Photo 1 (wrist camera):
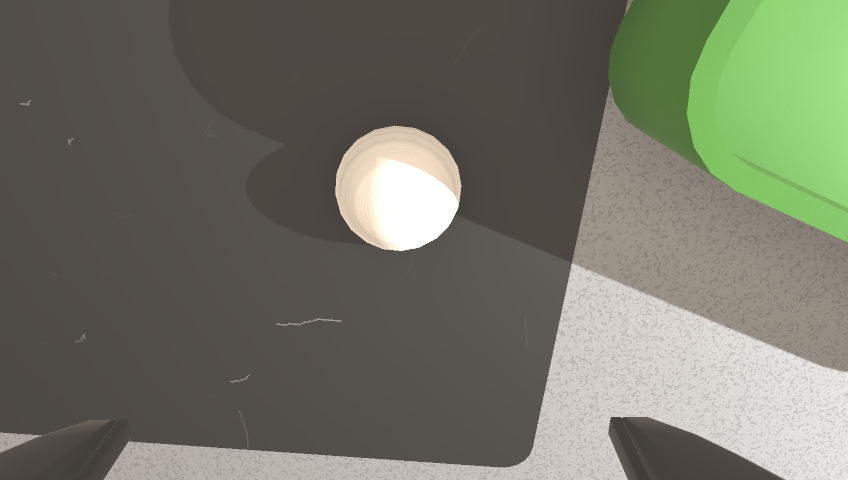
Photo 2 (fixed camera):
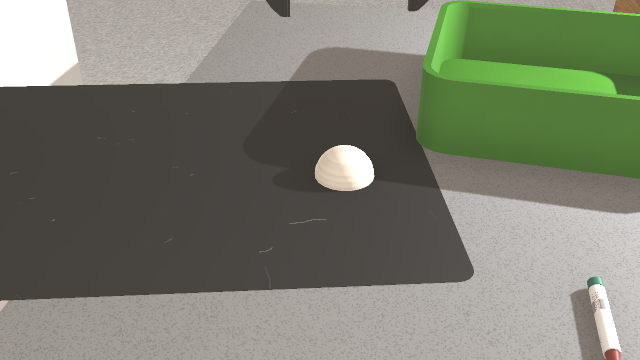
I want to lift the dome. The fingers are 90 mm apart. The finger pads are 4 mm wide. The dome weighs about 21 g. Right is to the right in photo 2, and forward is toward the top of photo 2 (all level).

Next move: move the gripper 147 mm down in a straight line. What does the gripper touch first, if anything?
The table
